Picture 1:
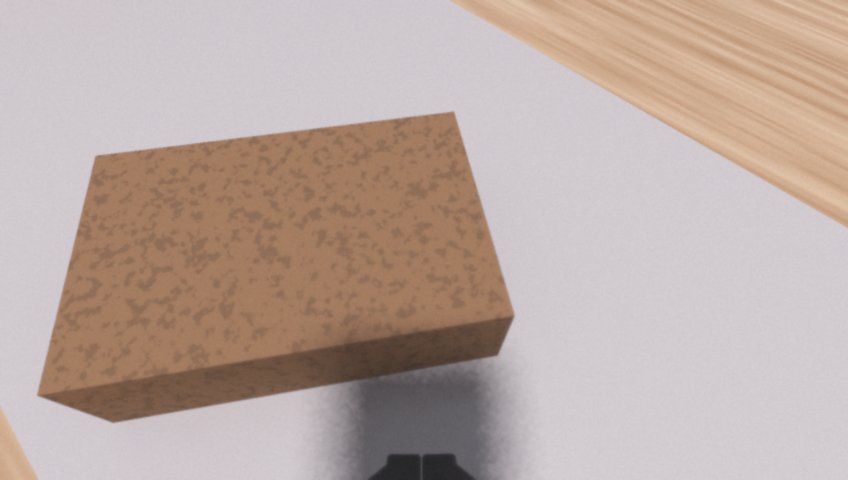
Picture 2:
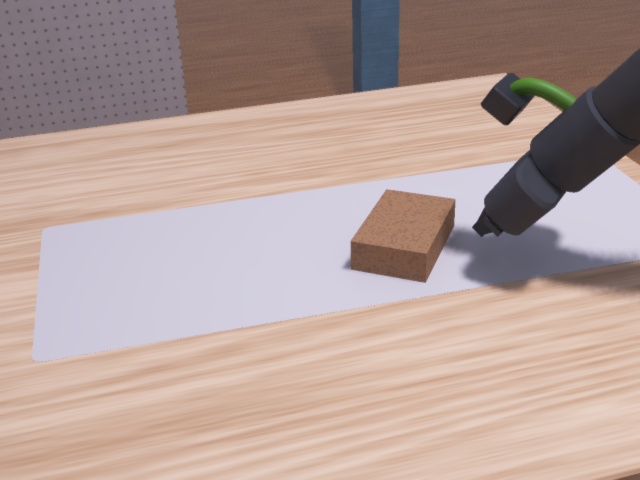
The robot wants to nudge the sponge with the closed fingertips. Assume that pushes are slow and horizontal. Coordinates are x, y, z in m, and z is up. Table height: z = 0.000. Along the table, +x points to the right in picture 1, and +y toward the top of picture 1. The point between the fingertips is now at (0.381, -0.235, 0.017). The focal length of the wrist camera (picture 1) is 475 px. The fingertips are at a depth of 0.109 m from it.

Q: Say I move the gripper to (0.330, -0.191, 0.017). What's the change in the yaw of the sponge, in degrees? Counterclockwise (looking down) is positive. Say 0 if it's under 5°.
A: -20

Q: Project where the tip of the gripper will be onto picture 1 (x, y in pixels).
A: (239, 303)
